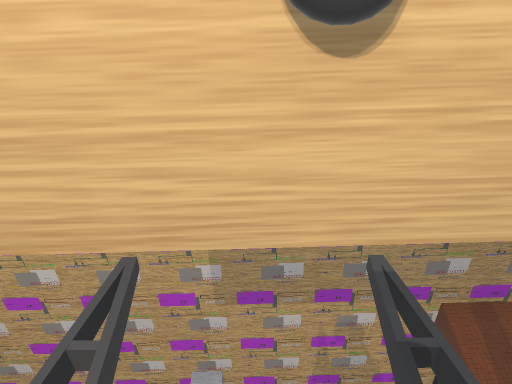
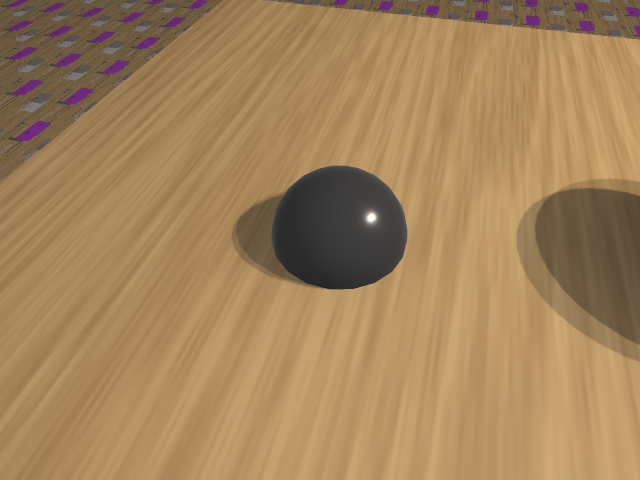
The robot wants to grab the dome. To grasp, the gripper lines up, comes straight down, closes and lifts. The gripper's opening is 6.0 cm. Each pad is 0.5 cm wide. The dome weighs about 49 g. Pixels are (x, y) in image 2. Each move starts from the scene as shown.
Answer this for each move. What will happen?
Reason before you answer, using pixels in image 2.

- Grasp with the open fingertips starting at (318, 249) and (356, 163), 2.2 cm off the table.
Way in: clear.
The fingers overlap it by 1.2 cm from their tips.
They meet a corner or a slope.
That's too steep for friction to hold.
Answer: It slips out of the fingers as they lift.

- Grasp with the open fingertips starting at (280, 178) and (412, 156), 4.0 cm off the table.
Way in: clear.
Between the pads: nothing. They close 0.6 cm short of it.
Answer: The fingers miss it, and close on air.
